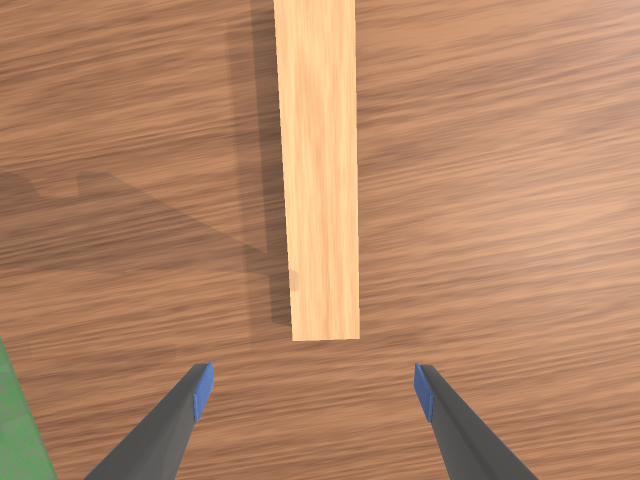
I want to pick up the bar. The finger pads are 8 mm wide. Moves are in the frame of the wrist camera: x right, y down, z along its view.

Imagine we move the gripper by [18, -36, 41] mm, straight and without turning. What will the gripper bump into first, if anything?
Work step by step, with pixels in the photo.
Path of the gripper's tip: [314, 373] to [358, 253]
Height above the table: 71 mm to 23 mm
Nothing is in the way.
Answer: Nothing

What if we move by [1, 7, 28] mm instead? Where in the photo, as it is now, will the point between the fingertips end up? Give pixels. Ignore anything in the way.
[316, 366]

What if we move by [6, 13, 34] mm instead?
[330, 378]
